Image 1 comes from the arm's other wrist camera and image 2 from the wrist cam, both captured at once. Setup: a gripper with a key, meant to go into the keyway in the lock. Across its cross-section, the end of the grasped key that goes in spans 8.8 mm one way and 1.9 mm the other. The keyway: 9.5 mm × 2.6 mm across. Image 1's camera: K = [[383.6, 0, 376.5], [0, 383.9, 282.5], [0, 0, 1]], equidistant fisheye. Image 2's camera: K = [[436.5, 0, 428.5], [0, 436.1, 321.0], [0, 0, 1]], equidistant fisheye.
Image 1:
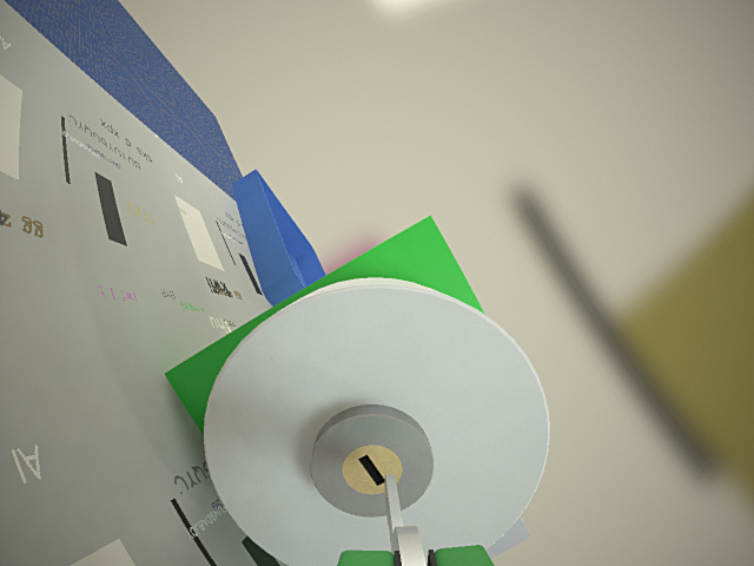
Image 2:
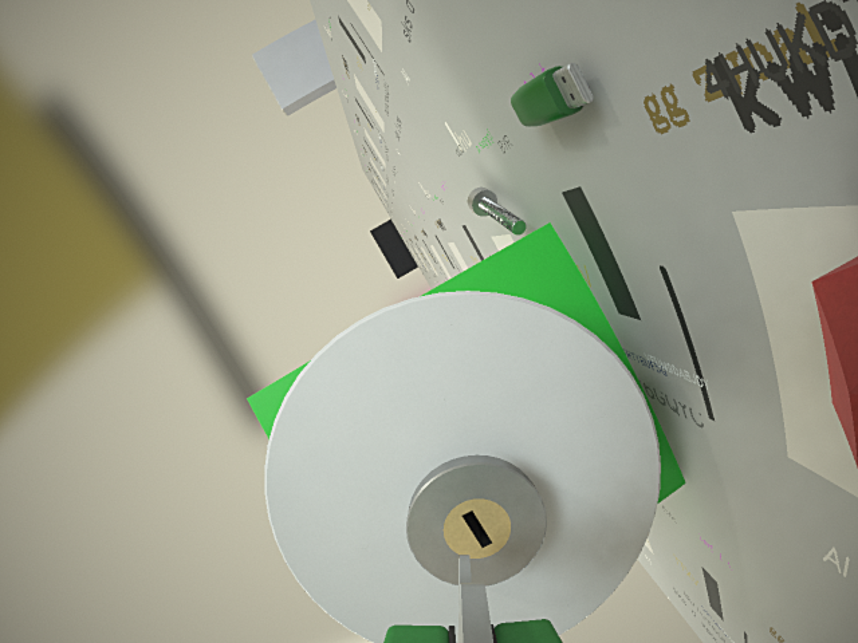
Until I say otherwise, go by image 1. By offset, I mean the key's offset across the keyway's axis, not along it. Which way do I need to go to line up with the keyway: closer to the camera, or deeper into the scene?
Deeper into the scene.

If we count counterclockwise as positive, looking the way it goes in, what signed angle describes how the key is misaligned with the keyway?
-30°

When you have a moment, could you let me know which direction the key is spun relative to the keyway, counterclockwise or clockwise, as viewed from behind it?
Clockwise

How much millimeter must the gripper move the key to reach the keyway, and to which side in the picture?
4 mm to the left
